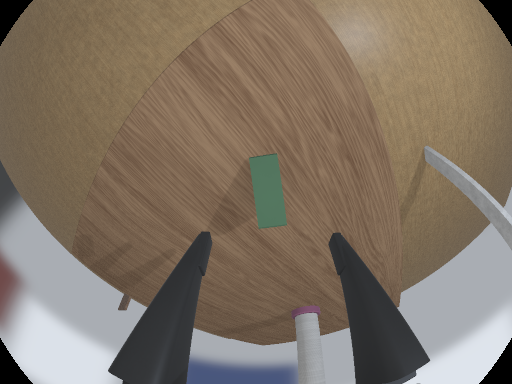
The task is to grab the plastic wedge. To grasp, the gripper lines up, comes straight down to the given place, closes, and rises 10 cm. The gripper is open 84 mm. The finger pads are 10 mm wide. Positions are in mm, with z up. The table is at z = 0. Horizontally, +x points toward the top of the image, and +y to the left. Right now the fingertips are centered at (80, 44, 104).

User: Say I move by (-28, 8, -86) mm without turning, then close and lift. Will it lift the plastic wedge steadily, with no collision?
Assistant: Yes.
